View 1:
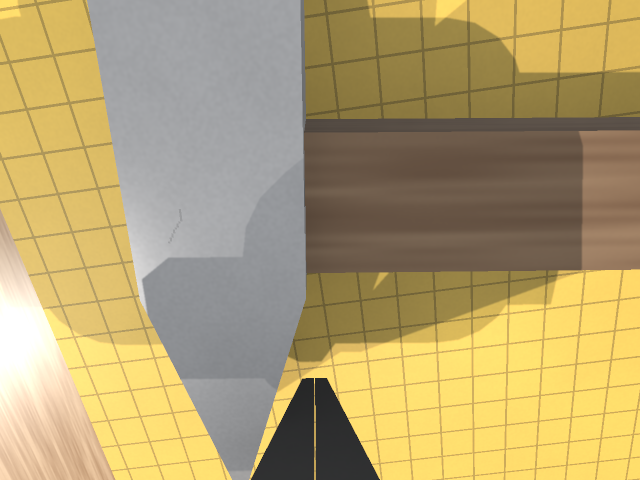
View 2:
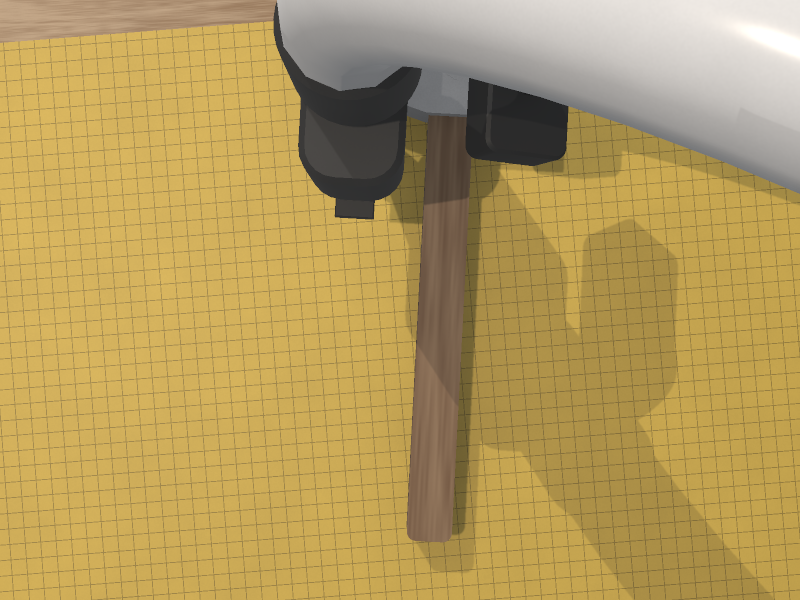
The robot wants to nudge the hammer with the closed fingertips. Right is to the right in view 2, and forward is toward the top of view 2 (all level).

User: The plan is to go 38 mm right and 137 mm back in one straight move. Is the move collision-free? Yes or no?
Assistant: No
